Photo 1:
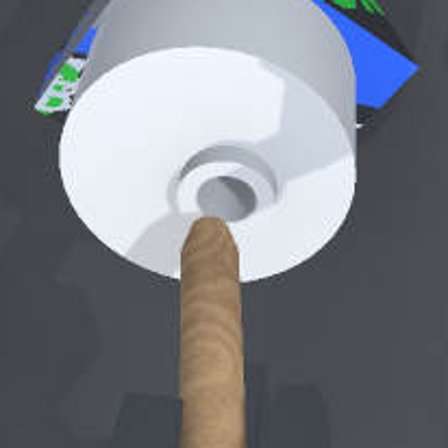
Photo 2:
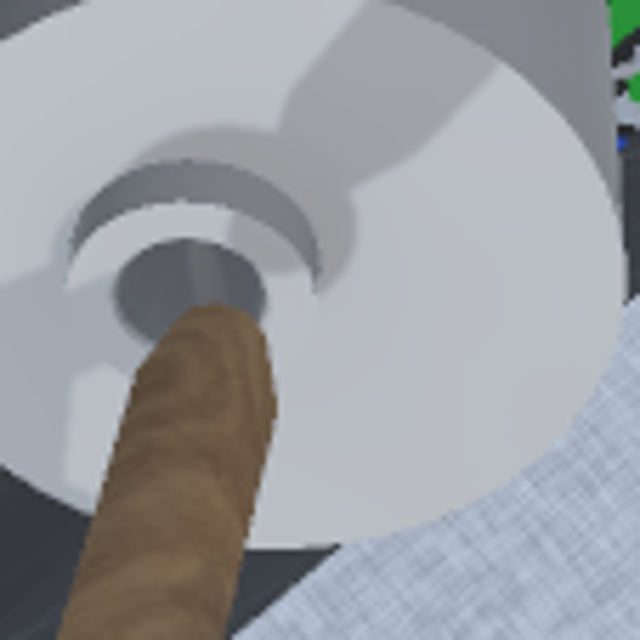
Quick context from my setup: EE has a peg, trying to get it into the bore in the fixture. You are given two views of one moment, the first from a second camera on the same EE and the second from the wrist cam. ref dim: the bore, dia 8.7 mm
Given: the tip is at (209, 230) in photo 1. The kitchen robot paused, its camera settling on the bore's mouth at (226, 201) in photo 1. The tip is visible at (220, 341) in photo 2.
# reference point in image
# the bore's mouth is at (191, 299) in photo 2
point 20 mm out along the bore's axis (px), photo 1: (212, 293)
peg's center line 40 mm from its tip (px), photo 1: (212, 445)
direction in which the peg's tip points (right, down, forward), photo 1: [0.03, -0.75, 0.67]
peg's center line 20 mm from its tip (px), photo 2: (153, 589)
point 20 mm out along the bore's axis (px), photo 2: (165, 543)
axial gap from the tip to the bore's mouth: 5.2 mm
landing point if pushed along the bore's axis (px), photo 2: (225, 282)
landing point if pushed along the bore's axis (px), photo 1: (212, 208)
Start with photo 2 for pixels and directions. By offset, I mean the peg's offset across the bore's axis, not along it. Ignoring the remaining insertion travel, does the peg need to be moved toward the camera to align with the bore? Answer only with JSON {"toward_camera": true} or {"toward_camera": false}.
{"toward_camera": false}
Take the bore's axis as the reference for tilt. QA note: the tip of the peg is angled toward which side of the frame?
Right
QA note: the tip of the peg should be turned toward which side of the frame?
Left
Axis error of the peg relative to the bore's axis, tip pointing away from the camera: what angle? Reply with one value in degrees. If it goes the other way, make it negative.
0
